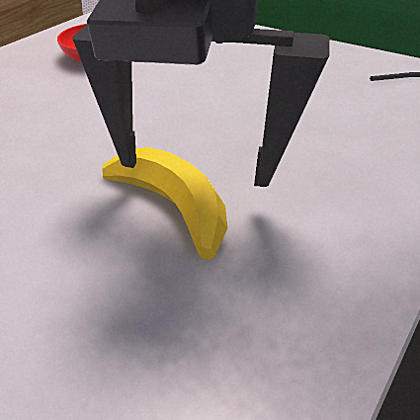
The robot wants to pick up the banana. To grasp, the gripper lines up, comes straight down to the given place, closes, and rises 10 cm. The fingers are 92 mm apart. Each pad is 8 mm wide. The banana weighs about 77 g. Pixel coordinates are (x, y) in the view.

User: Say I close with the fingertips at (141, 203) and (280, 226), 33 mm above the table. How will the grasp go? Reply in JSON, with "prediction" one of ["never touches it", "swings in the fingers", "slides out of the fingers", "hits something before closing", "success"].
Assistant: {"prediction": "never touches it"}
